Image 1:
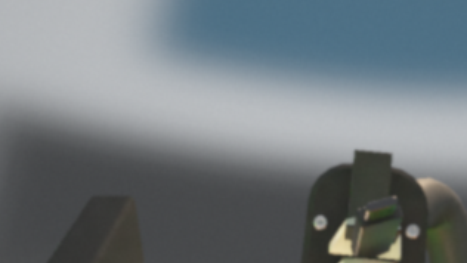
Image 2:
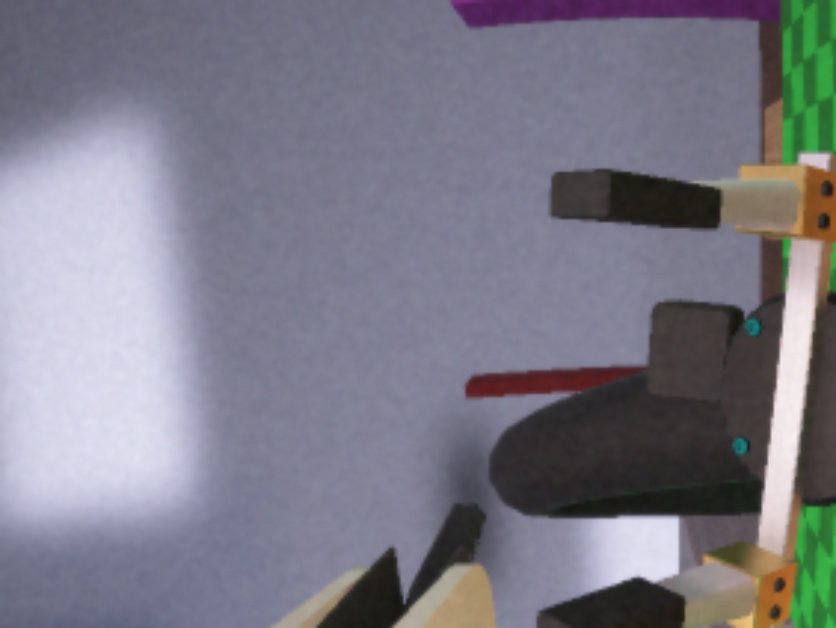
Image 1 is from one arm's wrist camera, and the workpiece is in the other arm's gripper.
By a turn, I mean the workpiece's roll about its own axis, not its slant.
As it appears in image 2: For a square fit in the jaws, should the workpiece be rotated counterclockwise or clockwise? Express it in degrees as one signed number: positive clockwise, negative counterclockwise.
-22
